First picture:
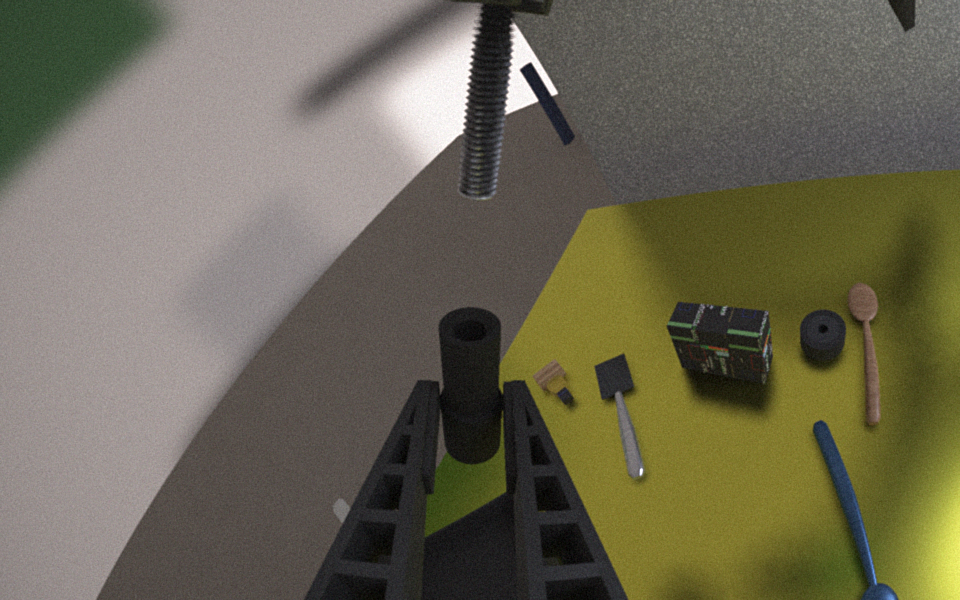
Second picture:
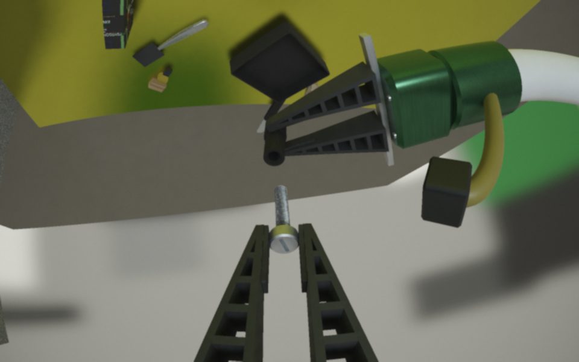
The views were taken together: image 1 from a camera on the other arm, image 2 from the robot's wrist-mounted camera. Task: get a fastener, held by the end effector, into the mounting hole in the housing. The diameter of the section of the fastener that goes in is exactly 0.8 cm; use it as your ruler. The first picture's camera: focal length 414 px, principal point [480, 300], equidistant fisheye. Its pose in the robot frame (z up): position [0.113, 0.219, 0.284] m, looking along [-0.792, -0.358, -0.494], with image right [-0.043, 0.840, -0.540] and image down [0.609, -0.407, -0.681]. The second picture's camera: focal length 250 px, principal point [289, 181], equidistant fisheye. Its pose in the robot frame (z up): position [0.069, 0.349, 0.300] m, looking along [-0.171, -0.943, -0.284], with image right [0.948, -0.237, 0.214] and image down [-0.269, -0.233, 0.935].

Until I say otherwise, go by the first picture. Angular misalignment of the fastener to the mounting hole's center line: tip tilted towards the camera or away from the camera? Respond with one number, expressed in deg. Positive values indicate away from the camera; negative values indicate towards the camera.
5.3

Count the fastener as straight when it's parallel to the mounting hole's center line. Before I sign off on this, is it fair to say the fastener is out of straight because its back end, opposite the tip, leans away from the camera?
No

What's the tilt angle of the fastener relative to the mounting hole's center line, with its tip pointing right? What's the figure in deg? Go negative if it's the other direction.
-5.7

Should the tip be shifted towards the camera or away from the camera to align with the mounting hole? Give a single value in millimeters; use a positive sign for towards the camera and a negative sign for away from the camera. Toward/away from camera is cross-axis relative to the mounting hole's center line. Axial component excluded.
-6.9
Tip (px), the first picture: [476, 192]
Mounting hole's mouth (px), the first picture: [469, 325]
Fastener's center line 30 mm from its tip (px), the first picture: [493, 45]
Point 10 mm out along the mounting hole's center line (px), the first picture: [469, 295]
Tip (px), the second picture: [280, 189]
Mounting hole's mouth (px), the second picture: [274, 157]
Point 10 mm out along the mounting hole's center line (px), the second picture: [273, 165]
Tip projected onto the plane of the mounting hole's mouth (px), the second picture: [281, 153]
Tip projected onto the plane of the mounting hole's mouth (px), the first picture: [477, 342]

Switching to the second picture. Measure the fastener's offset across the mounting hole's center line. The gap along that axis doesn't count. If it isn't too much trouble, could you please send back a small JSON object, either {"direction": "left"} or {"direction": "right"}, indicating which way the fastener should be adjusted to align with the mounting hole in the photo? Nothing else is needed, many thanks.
{"direction": "left"}

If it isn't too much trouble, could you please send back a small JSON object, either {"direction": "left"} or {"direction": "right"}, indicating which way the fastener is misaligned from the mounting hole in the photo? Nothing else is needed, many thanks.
{"direction": "right"}

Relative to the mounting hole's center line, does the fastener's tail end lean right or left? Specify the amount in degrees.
Right, 2.3°
